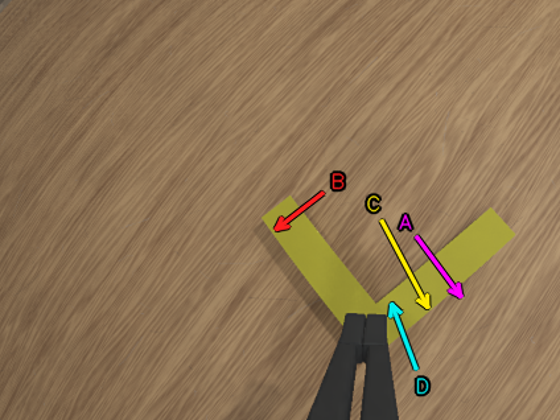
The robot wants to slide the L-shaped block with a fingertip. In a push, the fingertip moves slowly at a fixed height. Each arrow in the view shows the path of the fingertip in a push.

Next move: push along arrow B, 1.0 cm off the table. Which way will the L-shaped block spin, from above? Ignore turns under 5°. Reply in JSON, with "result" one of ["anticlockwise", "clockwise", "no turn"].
{"result": "anticlockwise"}
